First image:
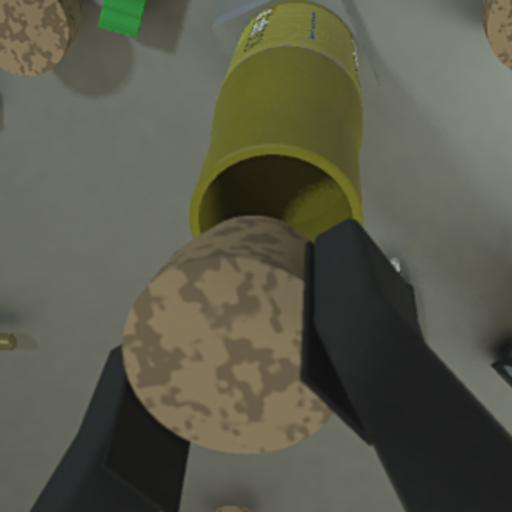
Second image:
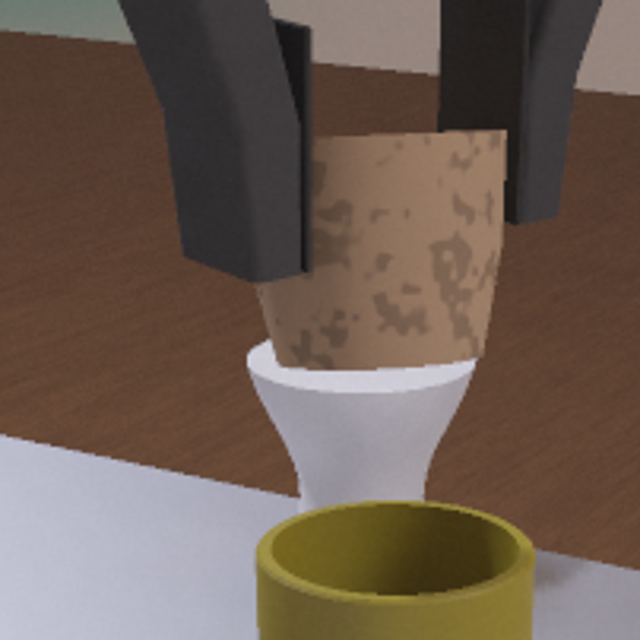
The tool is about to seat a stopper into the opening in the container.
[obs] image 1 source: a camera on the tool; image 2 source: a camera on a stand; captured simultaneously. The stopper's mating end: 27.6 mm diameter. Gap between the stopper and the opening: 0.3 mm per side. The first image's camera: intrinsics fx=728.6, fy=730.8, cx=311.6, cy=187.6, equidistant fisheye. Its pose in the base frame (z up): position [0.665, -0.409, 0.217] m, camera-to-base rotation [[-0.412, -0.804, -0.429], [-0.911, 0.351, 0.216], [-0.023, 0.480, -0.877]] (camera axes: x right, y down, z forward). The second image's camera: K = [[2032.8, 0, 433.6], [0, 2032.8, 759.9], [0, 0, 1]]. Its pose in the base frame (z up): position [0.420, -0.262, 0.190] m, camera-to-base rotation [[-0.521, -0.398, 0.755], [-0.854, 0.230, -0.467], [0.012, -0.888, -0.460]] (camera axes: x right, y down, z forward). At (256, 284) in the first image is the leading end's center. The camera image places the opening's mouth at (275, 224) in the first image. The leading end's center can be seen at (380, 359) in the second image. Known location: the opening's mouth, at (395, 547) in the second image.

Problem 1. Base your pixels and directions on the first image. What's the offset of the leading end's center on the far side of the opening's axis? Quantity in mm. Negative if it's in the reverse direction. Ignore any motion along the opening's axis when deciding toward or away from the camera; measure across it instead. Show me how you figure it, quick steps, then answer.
The first image: leading end at (256, 284), opening at (275, 224)
The second image: leading end at (380, 359), opening at (395, 547)
Let g be the gap along the axis, d the offset away from the first image's camera, and s the offset to the right in the first image
s ≈ -1.8 mm
In the first image it looks 9.5 mm out along the axis: 0.53 g + 0.85 d + 0.01 s = 9.5
In the second image it looks 20.5 mm out along the axis: 0.93 g - 0.36 d - 0.01 s = 20.5
Solving: g = 21.2 mm, d = -2.0 mm
=> -2.0
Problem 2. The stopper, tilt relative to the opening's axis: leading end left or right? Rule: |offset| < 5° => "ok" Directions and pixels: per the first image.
ok
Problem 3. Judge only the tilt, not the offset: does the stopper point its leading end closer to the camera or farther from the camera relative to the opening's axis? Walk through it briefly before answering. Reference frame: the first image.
Leading end at (256, 284)
20 mm back along its center line: (237, 349)
If it were straight, that would be at (243, 373)
The difference has a component of 20.2 px closer to the camera
At about 5.55 px/mm, that's 20.2 / 5.55 = 3.6 mm
Its tail end leans asin(3.6 / 20) = 10° that way, so its leading end points farther from the camera
=> farther
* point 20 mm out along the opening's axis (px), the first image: (267, 291)
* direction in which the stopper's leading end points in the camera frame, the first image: [0.05, -0.31, 0.95]
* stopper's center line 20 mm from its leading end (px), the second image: (370, 169)
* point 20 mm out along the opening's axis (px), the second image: (396, 375)
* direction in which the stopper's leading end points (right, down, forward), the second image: [0.04, 0.96, 0.29]
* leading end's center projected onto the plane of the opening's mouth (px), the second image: (380, 540)
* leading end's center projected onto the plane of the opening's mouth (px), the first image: (266, 214)
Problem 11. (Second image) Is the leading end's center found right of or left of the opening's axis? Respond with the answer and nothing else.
left
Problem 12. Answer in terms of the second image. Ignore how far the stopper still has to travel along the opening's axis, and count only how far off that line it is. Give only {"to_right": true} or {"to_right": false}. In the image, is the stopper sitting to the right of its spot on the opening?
{"to_right": false}
